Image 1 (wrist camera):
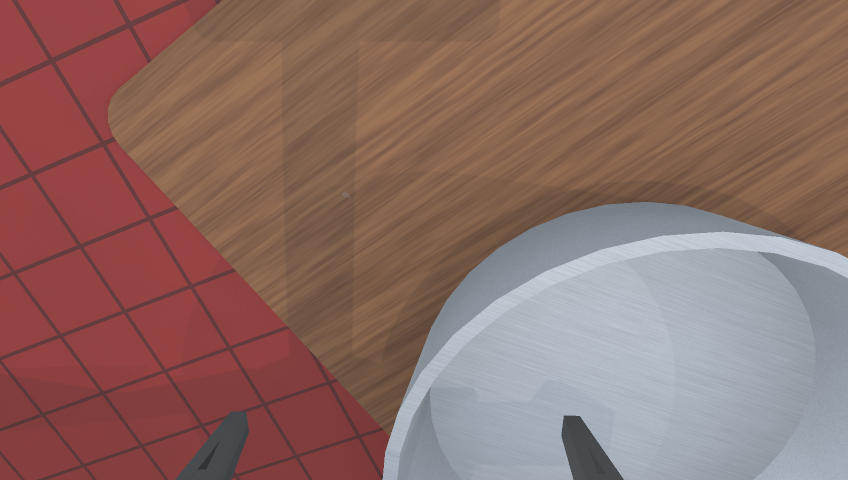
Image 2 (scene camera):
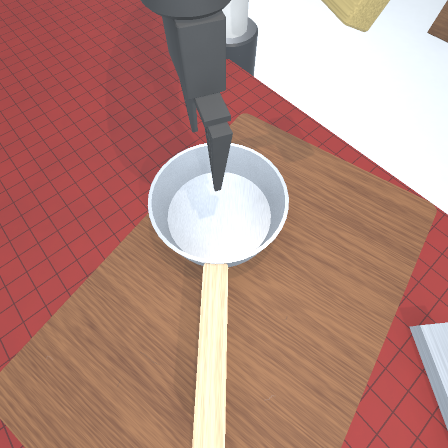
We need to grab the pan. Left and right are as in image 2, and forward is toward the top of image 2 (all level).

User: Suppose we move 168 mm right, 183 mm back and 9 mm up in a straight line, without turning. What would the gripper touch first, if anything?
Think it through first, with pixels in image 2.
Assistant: Path of the gripper's tip: (205, 158) to (405, 329)
Height above the table: 23 mm to 32 mm
After 45 mm, a finger hits the pan at (216, 142).
Answer: The pan
